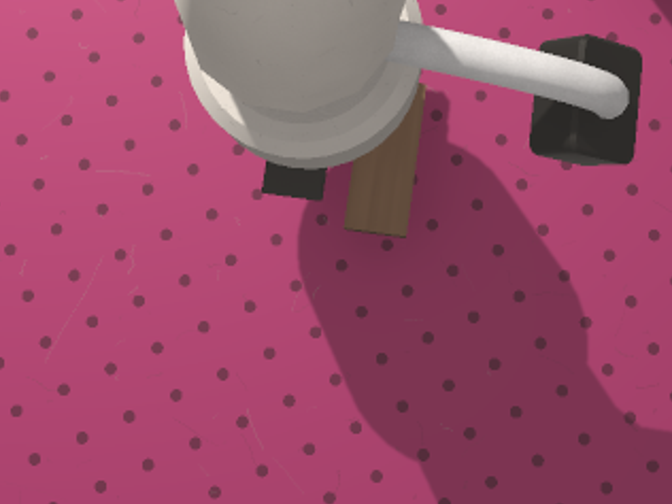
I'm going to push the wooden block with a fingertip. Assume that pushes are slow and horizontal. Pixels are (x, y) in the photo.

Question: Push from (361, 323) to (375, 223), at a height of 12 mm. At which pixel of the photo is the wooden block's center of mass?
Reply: (385, 157)

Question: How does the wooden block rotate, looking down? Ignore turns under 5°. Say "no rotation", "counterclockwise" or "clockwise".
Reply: no rotation
